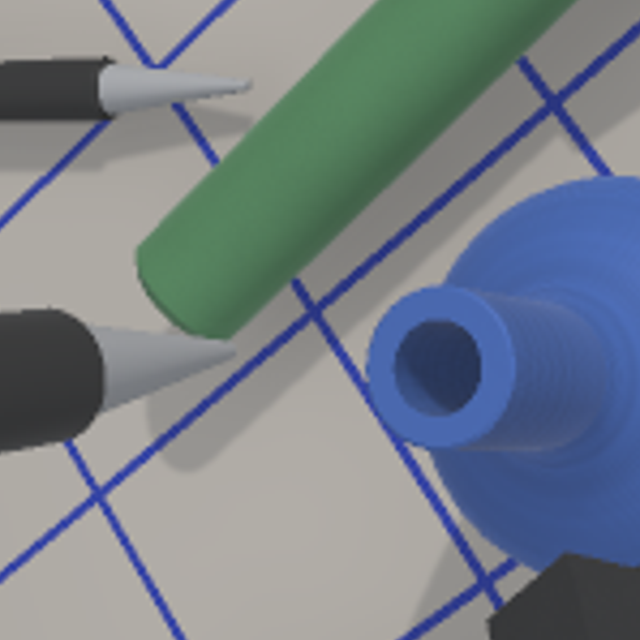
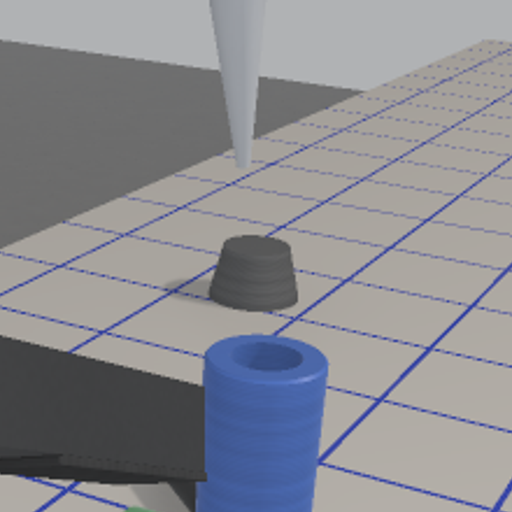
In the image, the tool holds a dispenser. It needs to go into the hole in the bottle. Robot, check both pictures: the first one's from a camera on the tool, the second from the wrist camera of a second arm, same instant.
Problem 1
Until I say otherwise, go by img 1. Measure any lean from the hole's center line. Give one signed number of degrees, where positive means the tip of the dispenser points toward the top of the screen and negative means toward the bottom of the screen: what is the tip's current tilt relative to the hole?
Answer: 6
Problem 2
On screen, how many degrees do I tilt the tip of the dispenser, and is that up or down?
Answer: 6°, down
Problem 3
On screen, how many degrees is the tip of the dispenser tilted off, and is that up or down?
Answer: 6°, up
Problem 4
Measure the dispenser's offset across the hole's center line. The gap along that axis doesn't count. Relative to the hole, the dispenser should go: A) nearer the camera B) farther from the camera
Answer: A
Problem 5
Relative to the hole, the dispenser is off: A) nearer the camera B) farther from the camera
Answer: B
